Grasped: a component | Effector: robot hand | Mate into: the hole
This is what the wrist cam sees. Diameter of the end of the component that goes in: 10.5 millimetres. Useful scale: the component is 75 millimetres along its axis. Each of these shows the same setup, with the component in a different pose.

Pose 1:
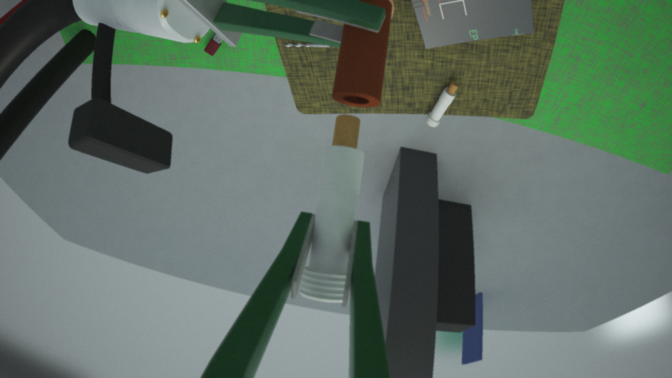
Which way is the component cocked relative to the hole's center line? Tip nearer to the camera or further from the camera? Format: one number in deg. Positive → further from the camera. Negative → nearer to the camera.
6
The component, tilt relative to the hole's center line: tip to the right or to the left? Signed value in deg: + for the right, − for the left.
-1
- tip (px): [348, 118]
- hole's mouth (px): [356, 100]
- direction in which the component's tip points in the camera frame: [0.14, -0.98, 0.12]
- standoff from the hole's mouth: 8.2 mm

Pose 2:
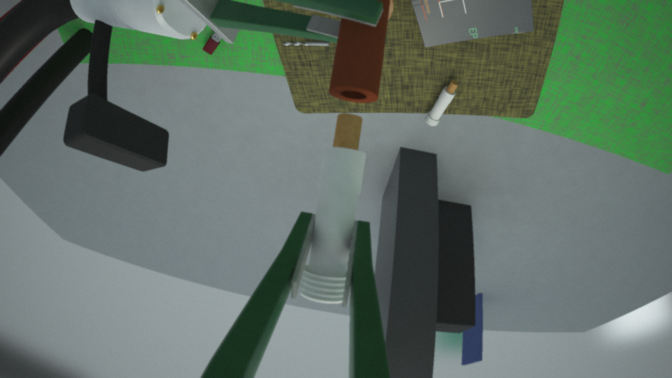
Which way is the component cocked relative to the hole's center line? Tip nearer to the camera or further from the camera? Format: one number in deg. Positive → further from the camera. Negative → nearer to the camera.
0
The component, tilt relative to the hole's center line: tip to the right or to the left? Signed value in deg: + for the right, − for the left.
0
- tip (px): [350, 116]
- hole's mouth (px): [353, 95]
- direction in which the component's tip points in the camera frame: [0.15, -0.99, 0.02]
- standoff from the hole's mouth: 9.4 mm

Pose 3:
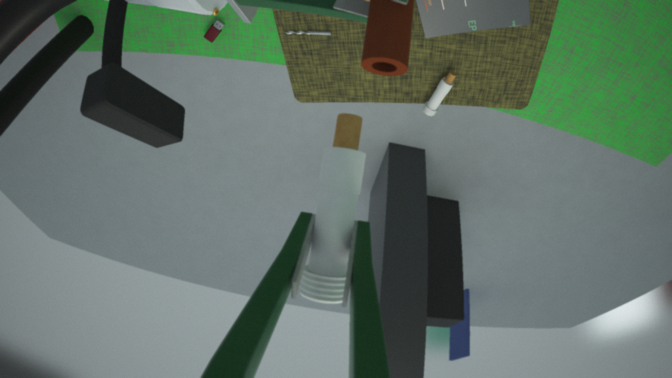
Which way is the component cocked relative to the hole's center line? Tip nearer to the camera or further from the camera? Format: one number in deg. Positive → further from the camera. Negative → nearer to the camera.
0
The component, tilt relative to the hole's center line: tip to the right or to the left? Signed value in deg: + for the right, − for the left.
0
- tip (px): [350, 116]
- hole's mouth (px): [384, 67]
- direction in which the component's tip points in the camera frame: [0.15, -0.99, 0.02]
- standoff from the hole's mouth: 26.1 mm

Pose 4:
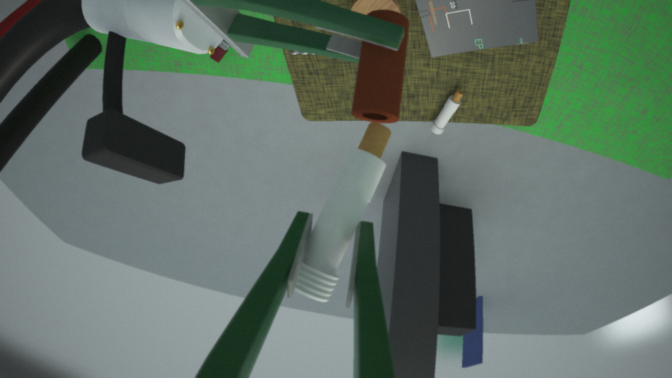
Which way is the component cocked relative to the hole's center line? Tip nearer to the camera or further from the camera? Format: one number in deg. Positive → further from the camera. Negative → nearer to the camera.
8
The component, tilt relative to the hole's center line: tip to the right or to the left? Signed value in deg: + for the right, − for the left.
16
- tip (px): [380, 128]
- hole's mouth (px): [374, 116]
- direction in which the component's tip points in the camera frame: [0.42, -0.90, 0.14]
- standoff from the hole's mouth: 5.0 mm

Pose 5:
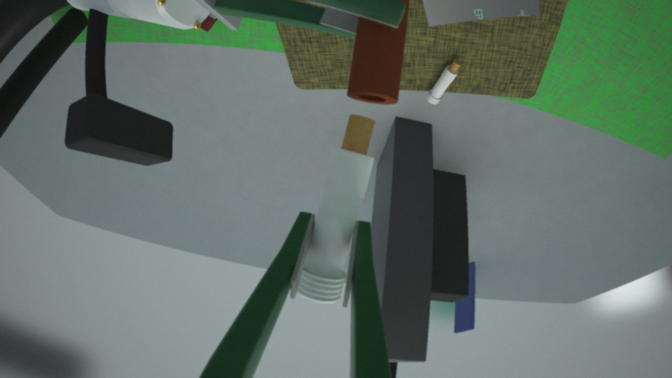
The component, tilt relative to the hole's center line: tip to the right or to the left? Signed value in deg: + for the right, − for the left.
6
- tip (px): [362, 117]
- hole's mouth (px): [372, 98]
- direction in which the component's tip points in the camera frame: [0.25, -0.97, -0.08]
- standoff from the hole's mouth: 8.8 mm

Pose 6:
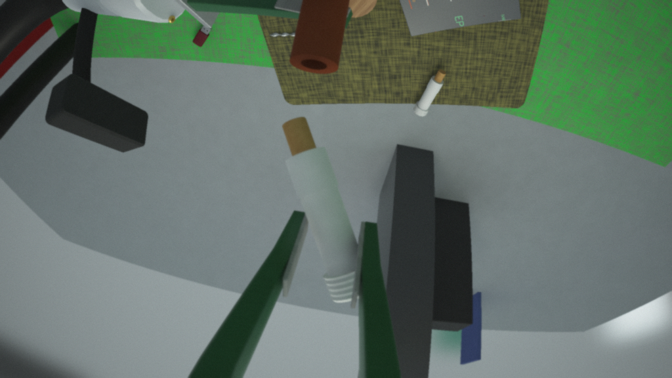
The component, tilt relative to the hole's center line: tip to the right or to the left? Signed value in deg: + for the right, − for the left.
-28
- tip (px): [293, 121]
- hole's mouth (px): [313, 64]
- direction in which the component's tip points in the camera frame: [-0.34, -0.94, 0.01]
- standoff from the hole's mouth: 25.6 mm
